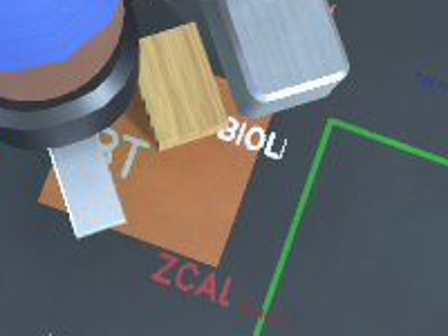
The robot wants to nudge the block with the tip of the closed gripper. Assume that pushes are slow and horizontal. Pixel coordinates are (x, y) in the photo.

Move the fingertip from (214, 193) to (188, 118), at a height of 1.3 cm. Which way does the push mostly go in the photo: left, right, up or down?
up

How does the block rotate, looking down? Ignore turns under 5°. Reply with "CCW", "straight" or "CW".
straight
